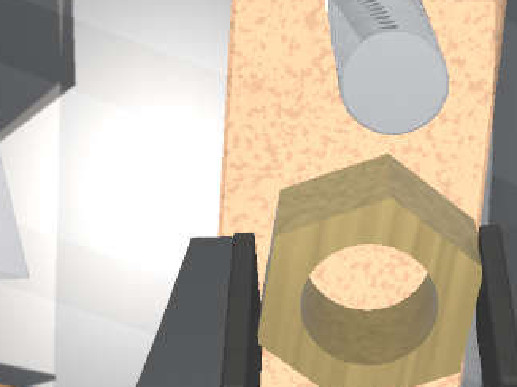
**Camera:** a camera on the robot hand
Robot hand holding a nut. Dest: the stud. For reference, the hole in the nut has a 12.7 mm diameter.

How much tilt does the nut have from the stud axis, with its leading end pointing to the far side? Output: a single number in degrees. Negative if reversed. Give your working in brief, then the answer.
Leading end at [367, 253]
10 mm back along its center line: [369, 304]
If it were straight, that would be at [374, 300]
The difference has a component of 3.0 px to the far side
At about 9.77 px/mm, that's 3.0 / 9.77 = 0.3 mm
Its rear end leans asin(0.3 / 10) = 2° that way, so its leading end points to the near side
=> -2
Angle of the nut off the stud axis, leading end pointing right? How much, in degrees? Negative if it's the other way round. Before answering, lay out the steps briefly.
Leading end at [367, 253]
10 mm back along its center line: [369, 304]
If it were straight, that would be at [374, 300]
The difference has a component of 6.4 px left
At about 10.89 px/mm, that's 6.4 / 10.89 = 0.6 mm
Its rear end leans asin(0.6 / 10) = 3° that way, so its leading end points right
=> 3
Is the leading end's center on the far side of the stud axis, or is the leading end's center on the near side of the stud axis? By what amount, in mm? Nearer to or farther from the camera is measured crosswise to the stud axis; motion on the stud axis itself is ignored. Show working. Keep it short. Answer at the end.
Leading end at [367, 253], stud at [394, 84]
Gap along the axis ≈ 12.9 mm
Pushed straight on, it lands at [359, 201]
Its miss has a component of 107.8 px to the far side
Scale that way ≈ 8.79 px/mm
Offset = 107.8 / 8.79 = 12.3 mm
=> Far side, 12.3 mm
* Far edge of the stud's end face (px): [404, 134]
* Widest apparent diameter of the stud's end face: 110 px
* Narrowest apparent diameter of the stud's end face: 103 px
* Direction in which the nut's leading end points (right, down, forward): [-0.02, -0.35, 0.94]
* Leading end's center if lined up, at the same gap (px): [406, 127]
